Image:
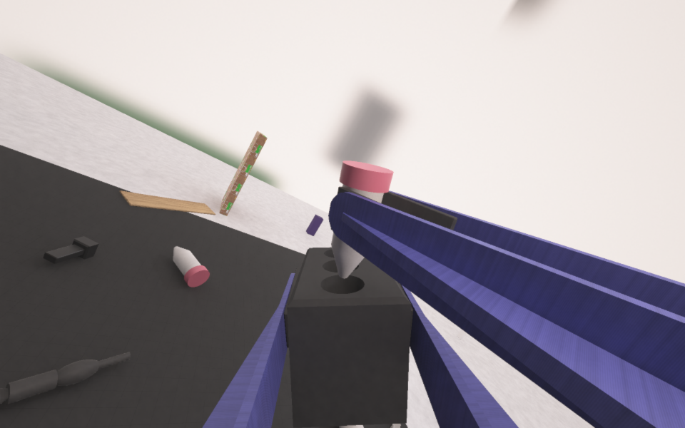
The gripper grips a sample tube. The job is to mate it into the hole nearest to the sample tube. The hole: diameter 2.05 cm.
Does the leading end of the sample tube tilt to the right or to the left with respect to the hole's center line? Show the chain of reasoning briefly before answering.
Leading end at [343, 275]
50 mm back along its center line: [366, 171]
If it were straight, that would be at [342, 168]
The difference has a component of 23.6 px to the right
At about 2.38 px/mm, that's 23.6 / 2.38 = 9.9 mm
Its tail end leans asin(9.9 / 50) = 11° that way, so its leading end points to the left
Answer: left

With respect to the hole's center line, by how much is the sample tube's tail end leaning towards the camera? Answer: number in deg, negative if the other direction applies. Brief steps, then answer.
If it were straight, the sample tube would be seen about 67° from end-on
It's seen about 57° from end-on
Its tail end leans 67 - 57 = 10° nearer to the camera, so its leading end points further from the camera
Answer: 10

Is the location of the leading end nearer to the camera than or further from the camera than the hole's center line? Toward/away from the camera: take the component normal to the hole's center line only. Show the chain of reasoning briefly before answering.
Leading end at [343, 275], hole at [342, 283]
Gap along the axis ≈ 3.0 mm
Pushed straight in, it lands at [343, 281]
Its miss has a component of 2.0 px further from the camera
Scale that way ≈ 0.92 px/mm
Offset = 2.0 / 0.92 = 2.2 mm
Answer: further
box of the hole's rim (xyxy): [320, 274, 364, 294]
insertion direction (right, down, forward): [0.01, 0.99, 0.16]
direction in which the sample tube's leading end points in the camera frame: [-0.18, 0.92, 0.34]
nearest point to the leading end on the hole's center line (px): [342, 277]
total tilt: 16°
